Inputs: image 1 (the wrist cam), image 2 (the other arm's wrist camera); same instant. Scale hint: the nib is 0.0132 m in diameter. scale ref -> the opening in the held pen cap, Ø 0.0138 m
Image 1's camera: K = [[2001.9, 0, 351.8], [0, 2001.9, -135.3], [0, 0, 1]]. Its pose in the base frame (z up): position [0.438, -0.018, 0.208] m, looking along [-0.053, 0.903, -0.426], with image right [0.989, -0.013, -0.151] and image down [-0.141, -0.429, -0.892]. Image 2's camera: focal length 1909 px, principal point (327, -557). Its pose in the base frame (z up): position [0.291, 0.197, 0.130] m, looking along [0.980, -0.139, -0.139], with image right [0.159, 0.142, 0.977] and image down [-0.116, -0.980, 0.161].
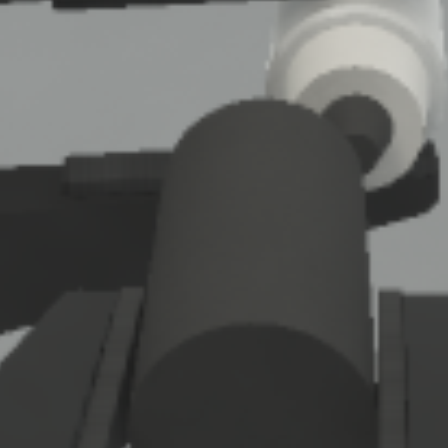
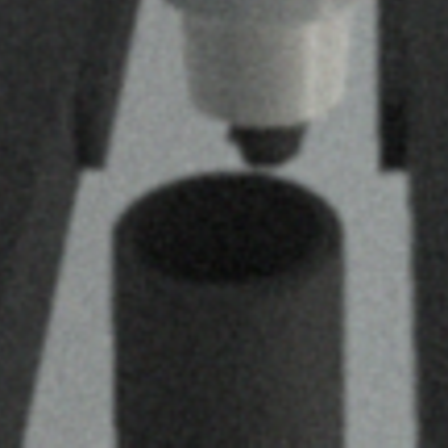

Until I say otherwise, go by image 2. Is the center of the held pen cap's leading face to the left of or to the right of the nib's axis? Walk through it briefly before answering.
Leading end at (227, 229), nib at (265, 157)
Gap along the axis ≈ 1.5 mm
Pushed straight on, it lands at (227, 209)
Its miss has a component of 38.8 px to the left
Scale that way ≈ 13.56 px/mm
Offset = 38.8 / 13.56 = 2.9 mm
Final answer: left
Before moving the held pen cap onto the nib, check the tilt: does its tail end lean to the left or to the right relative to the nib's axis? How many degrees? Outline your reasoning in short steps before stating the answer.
Leading end at (227, 229)
10 mm back along its center line: (228, 358)
If it were straight, that would be at (228, 361)
The difference has a component of 0.1 px to the right
At about 13.79 px/mm, that's 0.1 / 13.79 = 0.0 mm
Its tail end leans asin(0.0 / 10) = 0° that way
Final answer: 0 degrees
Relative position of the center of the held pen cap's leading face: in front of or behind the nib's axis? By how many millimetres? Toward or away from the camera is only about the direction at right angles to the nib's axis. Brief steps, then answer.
Image 2: leading end at (227, 229), nib at (265, 157)
Image 1: leading end at (263, 189), nib at (355, 155)
Let g be the gap along the axis, d the offset away from image 2's camera, and s the offset to the right in image 2
s ≈ -2.9 mm
In image 2 it looks 4.8 mm out along the axis: 0.89 g - 0.45 d = 4.8
In image 1 it looks -7.7 mm across the axis (right is positive): 1.0 d + 0.04 s = -7.7
Solving: g = 1.6 mm, d = -7.6 mm
Final answer: in front, 7.6 mm
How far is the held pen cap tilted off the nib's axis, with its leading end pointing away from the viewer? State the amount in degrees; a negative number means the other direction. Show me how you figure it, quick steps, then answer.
Leading end at (227, 229)
10 mm back along its center line: (228, 358)
If it were straight, that would be at (228, 361)
The difference has a component of 2.8 px away from the viewer
At about 8.17 px/mm, that's 2.8 / 8.17 = 0.3 mm
Its tail end leans asin(0.3 / 10) = 2° that way, so its leading end points toward the viewer
Final answer: -2
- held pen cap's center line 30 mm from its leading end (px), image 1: (255, 382)
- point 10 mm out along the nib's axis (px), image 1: (354, 209)
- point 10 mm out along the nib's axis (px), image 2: (266, 282)
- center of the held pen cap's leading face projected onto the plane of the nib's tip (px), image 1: (264, 181)
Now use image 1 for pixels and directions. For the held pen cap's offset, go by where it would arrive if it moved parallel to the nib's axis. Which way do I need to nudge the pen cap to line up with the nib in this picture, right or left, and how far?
Right, 7.5 mm
